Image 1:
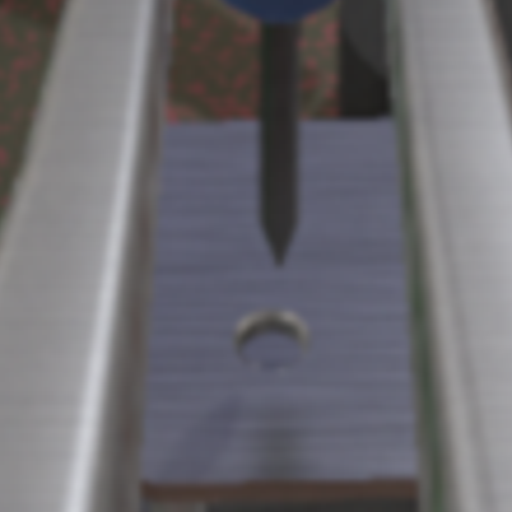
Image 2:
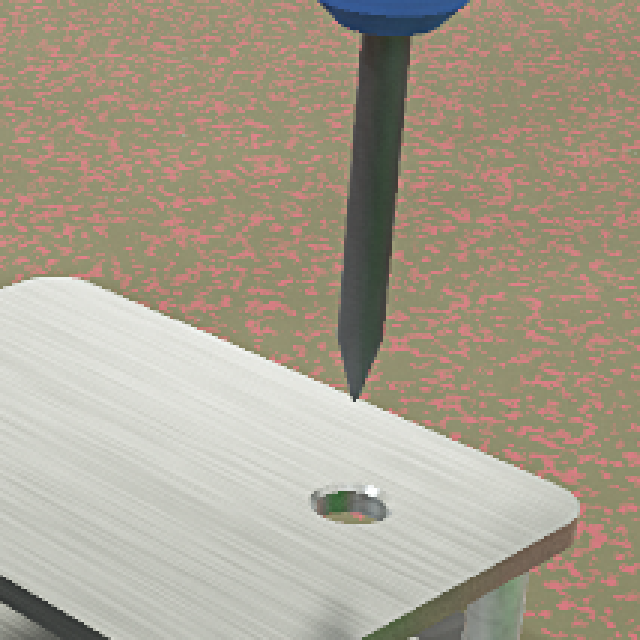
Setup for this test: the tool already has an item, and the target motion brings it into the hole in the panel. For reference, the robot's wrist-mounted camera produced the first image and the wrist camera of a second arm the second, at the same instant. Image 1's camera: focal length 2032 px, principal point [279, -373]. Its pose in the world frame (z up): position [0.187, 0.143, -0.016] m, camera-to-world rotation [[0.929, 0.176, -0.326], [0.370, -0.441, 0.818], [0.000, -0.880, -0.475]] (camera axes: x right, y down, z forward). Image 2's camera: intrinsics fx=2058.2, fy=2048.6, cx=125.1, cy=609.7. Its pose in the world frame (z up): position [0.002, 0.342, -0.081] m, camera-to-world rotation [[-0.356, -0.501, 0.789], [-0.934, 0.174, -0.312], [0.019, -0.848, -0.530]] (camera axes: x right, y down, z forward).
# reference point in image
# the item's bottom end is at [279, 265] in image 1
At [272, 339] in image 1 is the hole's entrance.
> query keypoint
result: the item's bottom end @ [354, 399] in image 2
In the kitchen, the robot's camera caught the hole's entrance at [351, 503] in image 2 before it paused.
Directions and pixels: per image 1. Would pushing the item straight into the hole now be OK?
Yes. It's lined up and straight, so guide it straight in.
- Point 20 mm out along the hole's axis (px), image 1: [271, 178]
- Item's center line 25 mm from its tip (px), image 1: [279, 50]
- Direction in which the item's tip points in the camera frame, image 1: [0.00, 0.88, 0.47]
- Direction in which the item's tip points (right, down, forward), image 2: [-0.02, 0.85, 0.53]
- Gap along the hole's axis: 9.4 mm
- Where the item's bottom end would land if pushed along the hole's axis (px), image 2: [345, 500]
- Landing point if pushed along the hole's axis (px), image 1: [279, 339]
